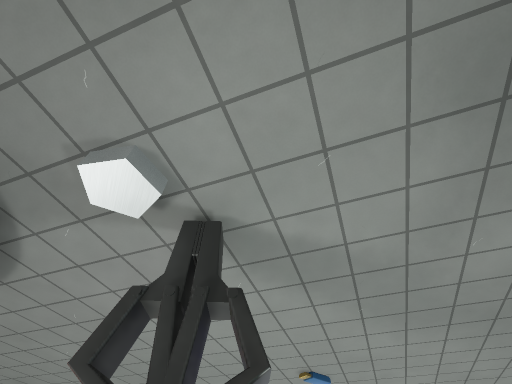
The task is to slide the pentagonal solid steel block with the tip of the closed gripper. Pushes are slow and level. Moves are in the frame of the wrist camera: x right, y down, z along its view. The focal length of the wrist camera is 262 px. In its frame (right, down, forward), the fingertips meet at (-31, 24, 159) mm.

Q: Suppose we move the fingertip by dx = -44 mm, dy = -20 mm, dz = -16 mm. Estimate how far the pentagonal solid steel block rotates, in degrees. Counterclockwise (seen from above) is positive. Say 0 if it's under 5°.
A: -47

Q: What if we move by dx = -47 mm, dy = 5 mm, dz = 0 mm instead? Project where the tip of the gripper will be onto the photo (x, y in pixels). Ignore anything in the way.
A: (126, 239)

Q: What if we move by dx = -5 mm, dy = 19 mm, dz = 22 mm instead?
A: (203, 254)

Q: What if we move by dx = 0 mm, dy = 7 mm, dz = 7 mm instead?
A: (206, 240)
